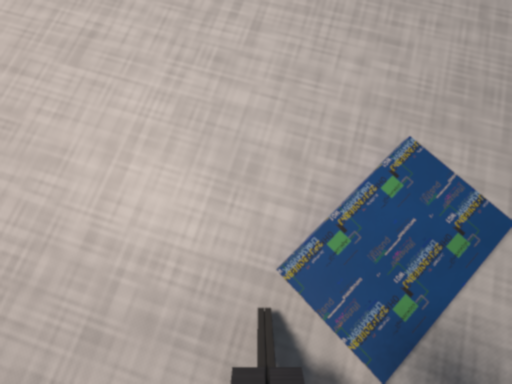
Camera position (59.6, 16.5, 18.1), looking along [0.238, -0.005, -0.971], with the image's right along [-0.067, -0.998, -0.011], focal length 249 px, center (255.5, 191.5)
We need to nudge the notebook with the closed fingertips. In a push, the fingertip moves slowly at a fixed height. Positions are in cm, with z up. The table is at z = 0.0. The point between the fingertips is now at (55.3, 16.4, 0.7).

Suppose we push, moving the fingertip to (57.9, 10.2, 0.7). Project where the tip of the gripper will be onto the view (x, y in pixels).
(354, 273)

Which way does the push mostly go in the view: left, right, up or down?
right

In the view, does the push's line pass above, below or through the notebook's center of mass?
Through it

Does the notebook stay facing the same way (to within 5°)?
Yes

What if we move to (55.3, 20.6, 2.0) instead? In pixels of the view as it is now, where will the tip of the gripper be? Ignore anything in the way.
(193, 334)

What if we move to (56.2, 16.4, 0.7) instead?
(263, 307)

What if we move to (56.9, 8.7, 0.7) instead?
(379, 287)

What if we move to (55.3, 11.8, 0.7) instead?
(335, 318)
